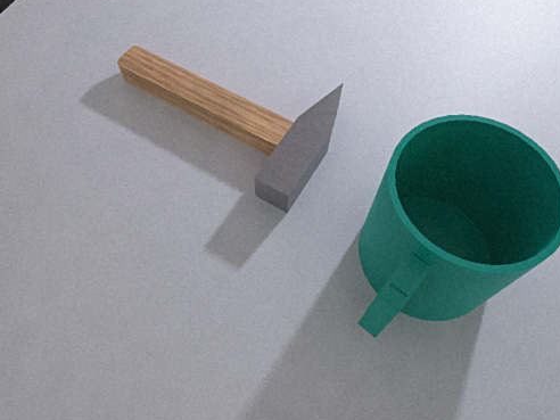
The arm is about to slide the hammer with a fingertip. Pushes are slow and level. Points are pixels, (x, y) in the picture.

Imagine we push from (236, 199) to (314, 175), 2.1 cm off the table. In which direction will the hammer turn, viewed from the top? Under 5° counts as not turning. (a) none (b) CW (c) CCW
c
